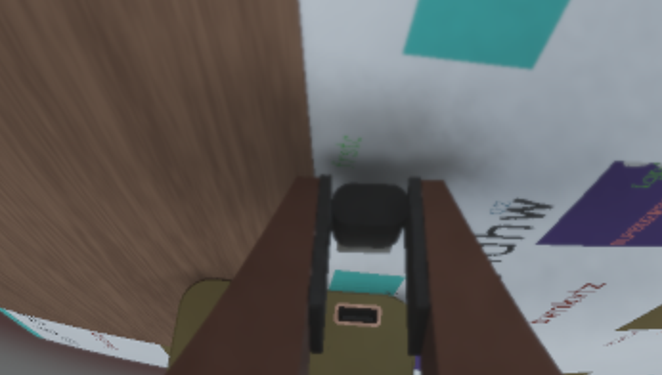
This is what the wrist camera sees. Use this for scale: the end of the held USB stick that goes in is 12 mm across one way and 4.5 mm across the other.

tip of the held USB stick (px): (363, 243)
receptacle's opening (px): (357, 315)
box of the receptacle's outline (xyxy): [337, 306, 378, 323]
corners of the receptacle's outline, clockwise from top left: (338, 306), (378, 308), (377, 323), (337, 320)
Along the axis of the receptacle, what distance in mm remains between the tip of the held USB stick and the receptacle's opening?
Hard to tell when looking along the axis: roughly 49 to 71 mm. A look from the side would help.
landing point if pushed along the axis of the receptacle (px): (357, 314)
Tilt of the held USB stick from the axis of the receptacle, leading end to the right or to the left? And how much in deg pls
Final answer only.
1° left
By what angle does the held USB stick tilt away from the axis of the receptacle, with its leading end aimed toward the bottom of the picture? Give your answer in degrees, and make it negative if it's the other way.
-6
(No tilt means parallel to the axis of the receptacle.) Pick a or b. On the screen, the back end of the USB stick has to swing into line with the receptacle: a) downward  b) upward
b
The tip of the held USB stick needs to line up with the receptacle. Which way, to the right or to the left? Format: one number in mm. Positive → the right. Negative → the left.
0
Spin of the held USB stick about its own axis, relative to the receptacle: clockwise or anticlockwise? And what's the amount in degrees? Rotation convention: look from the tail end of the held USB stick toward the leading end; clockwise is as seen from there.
3° anticlockwise
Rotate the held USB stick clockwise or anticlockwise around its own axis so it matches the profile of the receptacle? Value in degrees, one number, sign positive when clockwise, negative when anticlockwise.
3
